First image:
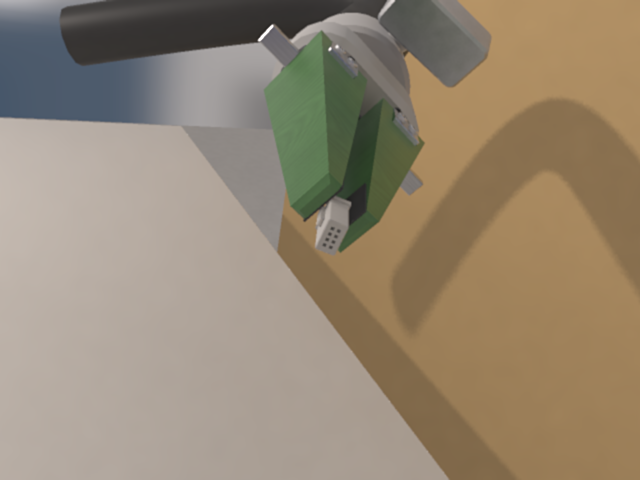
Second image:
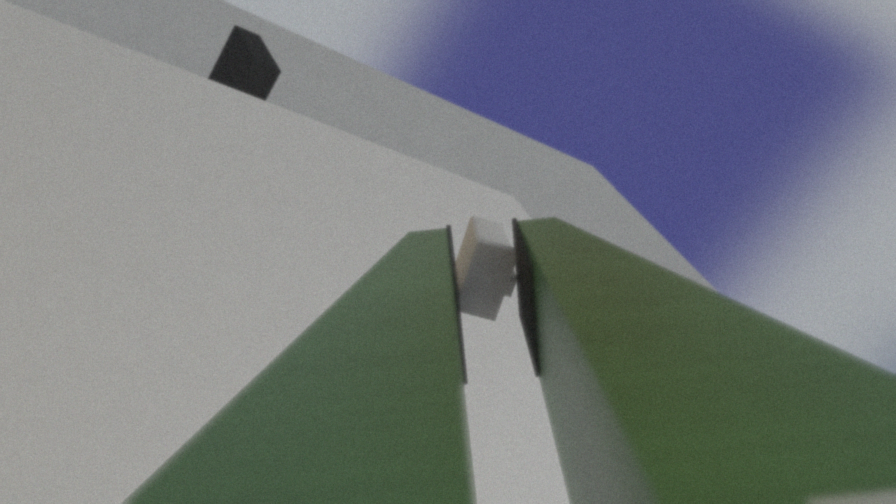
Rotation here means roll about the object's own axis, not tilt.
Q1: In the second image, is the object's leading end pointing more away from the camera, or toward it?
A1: Away
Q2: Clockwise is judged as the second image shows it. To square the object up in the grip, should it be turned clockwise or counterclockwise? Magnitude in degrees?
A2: Counterclockwise, 23 degrees
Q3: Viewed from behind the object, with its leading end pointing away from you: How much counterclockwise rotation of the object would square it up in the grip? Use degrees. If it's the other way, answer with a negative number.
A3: 23
